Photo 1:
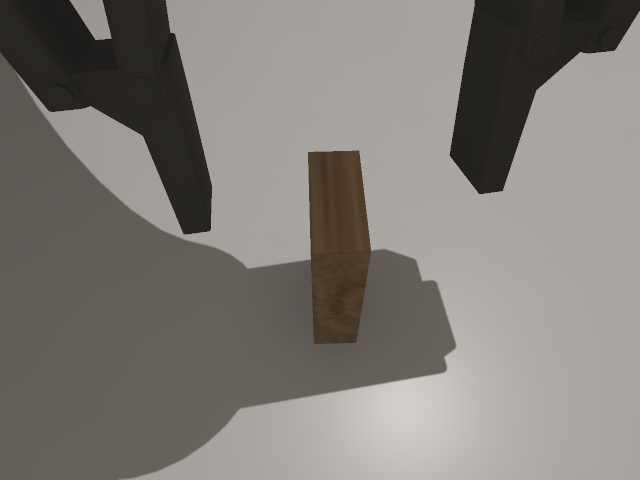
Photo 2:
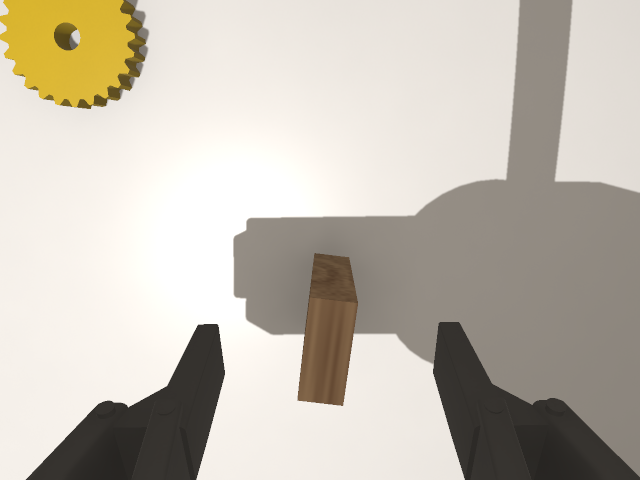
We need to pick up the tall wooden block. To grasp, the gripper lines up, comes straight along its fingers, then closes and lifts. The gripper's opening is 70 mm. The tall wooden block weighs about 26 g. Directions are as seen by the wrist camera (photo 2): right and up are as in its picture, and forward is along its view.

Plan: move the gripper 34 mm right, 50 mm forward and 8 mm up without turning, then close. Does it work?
No

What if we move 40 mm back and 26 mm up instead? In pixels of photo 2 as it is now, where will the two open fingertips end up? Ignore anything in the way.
(188, 282) and (475, 279)

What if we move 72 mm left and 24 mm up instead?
(2, 277) and (214, 275)

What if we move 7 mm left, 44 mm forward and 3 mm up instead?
(226, 318) and (393, 316)

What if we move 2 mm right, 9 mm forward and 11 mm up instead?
(234, 311) and (436, 310)

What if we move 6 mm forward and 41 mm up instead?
(225, 224) and (431, 222)

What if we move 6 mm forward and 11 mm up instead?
(225, 314) and (431, 312)

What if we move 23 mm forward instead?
(234, 336) and (420, 335)

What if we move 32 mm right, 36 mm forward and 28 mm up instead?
(319, 261) and (494, 259)
